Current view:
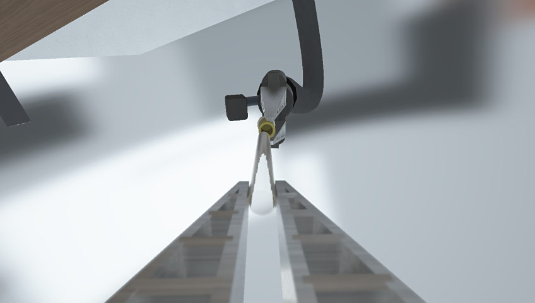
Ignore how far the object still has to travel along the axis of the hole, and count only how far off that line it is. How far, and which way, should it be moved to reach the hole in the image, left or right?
3.1 mm right
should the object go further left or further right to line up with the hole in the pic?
further right
